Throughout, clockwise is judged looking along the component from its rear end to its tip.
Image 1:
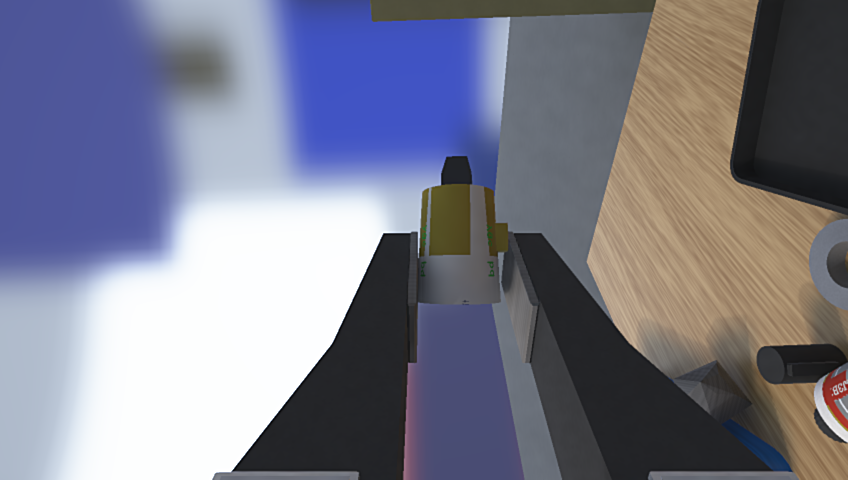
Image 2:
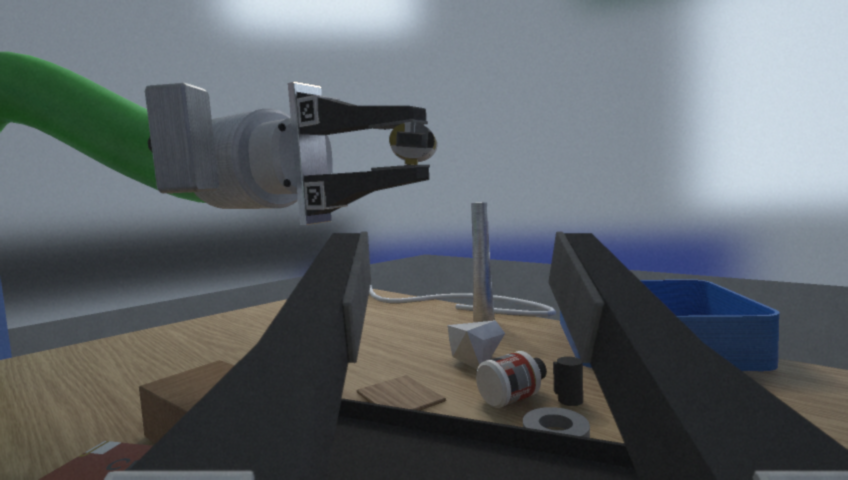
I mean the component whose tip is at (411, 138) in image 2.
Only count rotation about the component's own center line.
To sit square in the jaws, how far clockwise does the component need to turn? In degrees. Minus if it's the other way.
7
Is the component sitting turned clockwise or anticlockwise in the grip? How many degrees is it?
Anticlockwise, 7 deg
